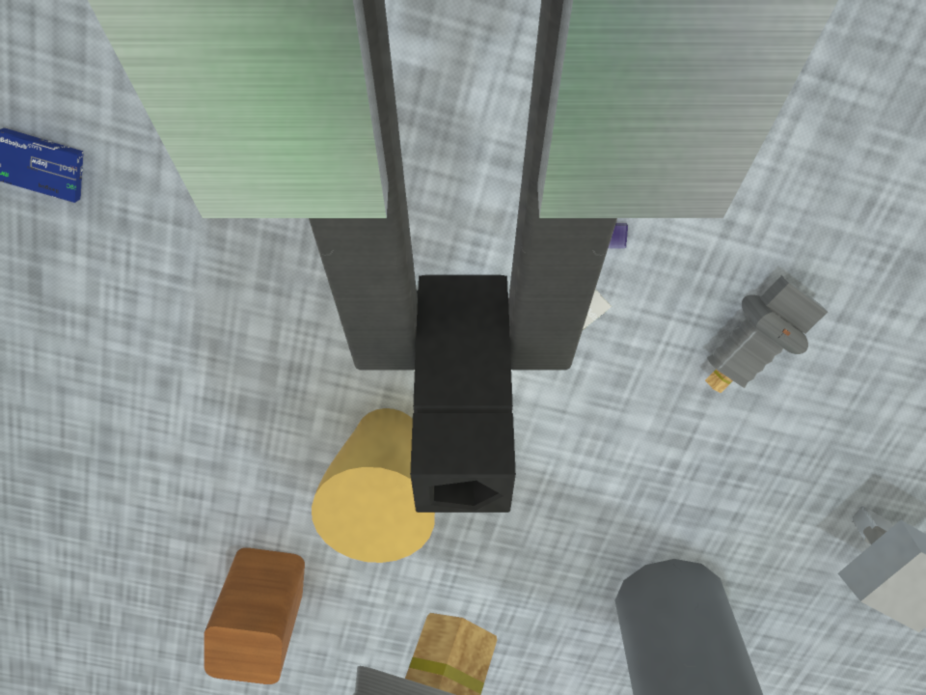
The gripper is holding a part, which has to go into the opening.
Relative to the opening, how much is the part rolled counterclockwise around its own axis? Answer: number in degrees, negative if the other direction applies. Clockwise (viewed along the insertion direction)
+20
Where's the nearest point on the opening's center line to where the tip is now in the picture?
[463, 626]
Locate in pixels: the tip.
[463, 626]
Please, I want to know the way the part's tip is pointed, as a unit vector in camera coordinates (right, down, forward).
[0.32, -0.79, 0.53]
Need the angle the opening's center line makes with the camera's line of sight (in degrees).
68
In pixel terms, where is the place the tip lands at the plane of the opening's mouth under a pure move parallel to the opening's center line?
[463, 496]
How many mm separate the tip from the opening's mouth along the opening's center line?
21.4 mm
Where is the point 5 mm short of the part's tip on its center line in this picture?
[452, 659]
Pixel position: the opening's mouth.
[463, 496]
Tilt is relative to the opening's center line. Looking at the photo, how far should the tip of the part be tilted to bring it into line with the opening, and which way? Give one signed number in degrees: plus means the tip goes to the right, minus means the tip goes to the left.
-19°
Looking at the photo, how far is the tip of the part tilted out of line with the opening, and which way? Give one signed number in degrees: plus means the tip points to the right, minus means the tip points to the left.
19°
